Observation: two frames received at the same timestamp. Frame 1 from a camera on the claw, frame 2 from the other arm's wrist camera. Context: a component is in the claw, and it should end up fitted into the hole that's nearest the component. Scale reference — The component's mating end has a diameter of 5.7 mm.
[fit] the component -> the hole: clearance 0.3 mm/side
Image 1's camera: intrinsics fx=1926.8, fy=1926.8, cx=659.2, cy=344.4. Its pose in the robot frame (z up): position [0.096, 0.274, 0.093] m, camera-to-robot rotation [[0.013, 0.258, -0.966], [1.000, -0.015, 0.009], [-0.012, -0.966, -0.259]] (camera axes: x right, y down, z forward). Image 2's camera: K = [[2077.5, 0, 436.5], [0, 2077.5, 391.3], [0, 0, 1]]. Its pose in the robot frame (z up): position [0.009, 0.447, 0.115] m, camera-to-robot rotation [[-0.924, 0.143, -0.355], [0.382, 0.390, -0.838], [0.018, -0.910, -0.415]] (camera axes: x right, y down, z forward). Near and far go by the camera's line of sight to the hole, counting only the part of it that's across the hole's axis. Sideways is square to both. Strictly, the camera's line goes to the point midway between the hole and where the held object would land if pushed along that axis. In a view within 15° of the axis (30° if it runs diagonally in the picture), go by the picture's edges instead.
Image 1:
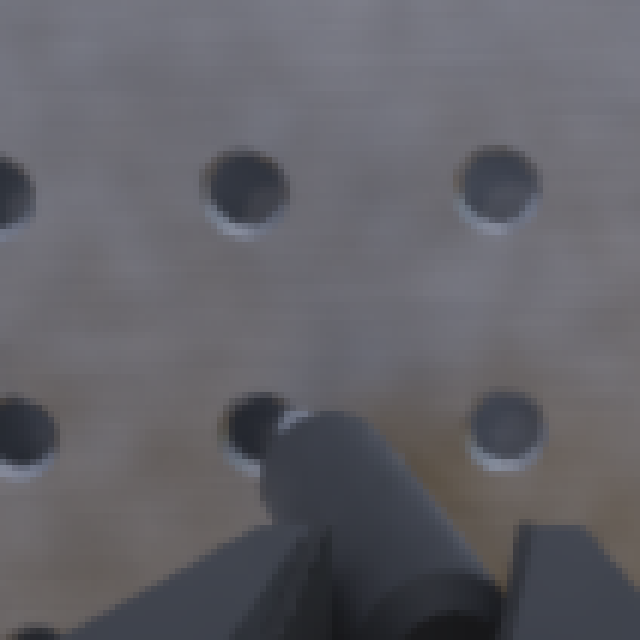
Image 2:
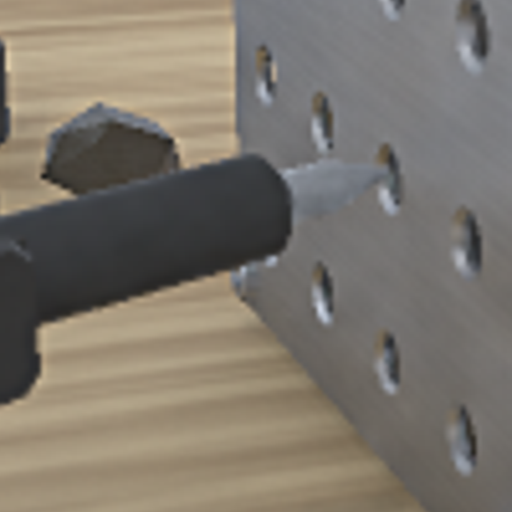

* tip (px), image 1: (288, 416)
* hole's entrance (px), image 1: (260, 434)
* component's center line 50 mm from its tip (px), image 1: (420, 622)
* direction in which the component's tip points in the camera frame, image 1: [-0.35, -0.24, 0.90]
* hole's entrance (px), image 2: (388, 179)
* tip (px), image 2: (387, 170)
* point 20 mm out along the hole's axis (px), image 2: (218, 198)
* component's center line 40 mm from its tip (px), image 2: (83, 253)
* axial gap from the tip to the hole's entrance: 1.3 mm
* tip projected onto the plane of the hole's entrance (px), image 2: (398, 169)
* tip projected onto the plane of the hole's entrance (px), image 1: (290, 412)
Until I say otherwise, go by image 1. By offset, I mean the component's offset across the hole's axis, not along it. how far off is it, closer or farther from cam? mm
closer, 3.3 mm
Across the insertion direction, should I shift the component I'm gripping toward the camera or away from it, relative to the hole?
I should shift it away from the camera.
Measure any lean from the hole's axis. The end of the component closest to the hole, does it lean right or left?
It leans left.
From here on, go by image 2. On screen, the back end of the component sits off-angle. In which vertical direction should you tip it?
Up
